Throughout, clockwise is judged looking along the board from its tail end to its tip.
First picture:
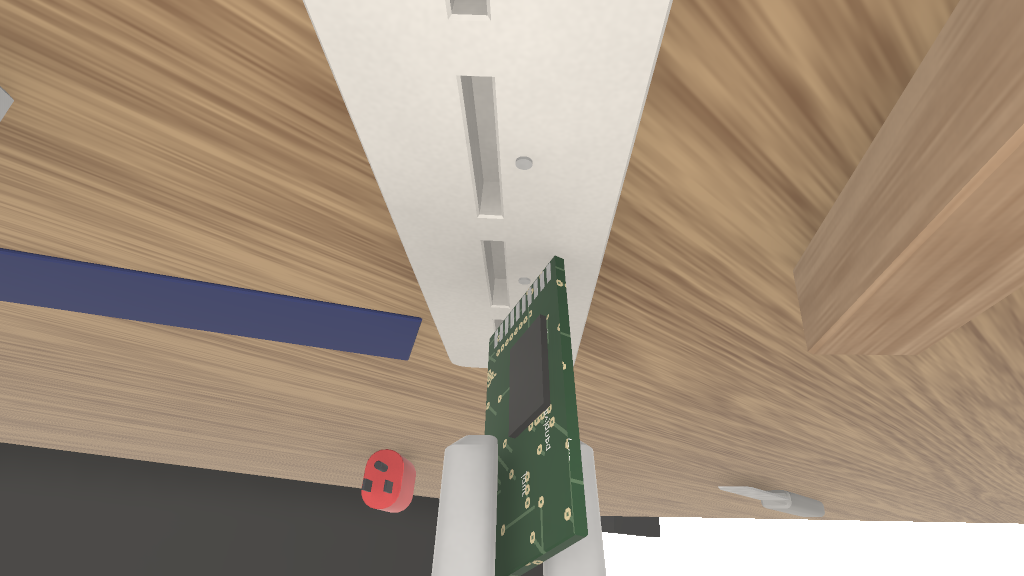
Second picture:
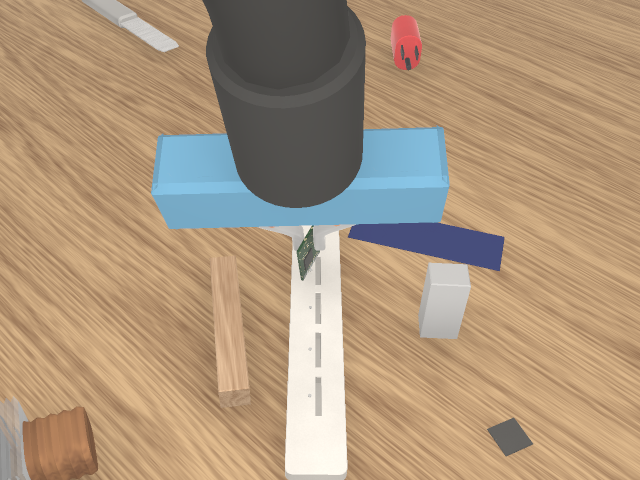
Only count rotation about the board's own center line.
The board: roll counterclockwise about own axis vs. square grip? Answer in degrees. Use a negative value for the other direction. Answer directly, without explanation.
-28
